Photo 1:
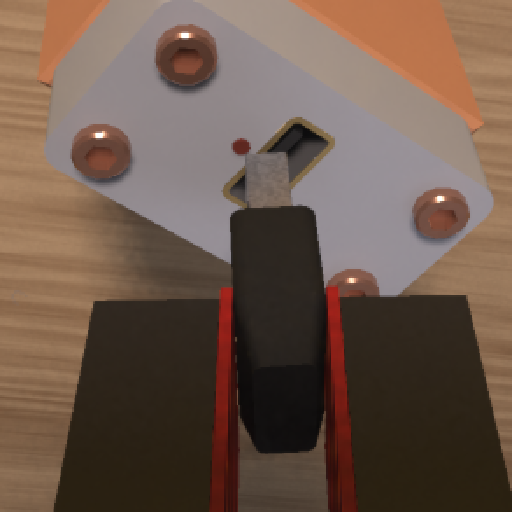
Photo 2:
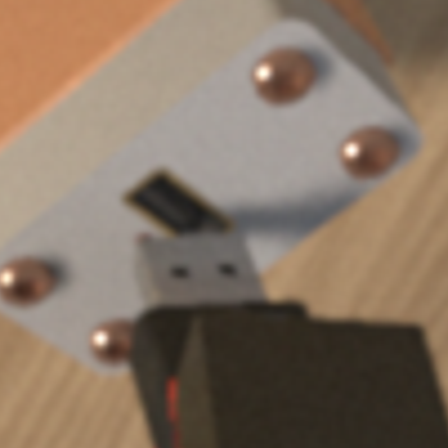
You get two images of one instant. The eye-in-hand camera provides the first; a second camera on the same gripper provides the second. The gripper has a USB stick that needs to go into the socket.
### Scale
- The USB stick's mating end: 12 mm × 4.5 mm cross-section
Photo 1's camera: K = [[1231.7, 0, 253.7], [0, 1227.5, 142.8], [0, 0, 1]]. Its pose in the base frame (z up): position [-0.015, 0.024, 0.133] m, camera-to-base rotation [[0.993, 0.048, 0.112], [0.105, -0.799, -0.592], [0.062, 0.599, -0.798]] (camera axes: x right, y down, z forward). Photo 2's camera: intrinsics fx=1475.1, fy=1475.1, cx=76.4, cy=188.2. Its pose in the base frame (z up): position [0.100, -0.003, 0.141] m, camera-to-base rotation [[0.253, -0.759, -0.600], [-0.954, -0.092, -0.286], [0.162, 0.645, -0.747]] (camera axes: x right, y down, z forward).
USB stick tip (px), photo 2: [186, 249]
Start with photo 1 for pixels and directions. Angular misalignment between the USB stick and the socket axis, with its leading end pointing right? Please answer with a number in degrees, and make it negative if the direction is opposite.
1
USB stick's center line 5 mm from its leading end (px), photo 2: [198, 281]
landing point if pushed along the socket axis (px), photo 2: [178, 222]
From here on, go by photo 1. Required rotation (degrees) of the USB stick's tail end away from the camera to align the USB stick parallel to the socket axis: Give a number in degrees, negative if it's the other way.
-2
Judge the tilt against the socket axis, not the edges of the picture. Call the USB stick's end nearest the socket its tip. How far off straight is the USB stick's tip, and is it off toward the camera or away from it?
2°, toward the camera
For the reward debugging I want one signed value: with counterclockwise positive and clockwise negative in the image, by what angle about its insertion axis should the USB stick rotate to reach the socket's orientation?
-40°
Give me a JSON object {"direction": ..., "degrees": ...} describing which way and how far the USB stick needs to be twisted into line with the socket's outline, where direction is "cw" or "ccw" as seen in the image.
{"direction": "cw", "degrees": 40}
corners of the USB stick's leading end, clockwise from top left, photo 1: [244, 152], [286, 150], [287, 231], [248, 233]
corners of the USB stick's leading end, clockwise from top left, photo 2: [136, 236], [243, 232], [235, 262], [130, 266]
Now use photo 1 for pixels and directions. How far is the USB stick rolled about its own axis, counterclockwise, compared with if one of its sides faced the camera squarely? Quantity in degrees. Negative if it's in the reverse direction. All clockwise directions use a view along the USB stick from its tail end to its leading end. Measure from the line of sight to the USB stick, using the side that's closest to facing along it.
-3
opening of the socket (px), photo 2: [179, 212]
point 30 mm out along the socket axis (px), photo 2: [247, 419]
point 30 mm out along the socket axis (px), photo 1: [302, 362]
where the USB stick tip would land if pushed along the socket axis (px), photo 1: [264, 169]
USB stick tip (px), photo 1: [266, 193]
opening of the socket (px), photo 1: [278, 167]
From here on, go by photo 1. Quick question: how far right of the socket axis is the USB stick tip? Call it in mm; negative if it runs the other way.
-1.6
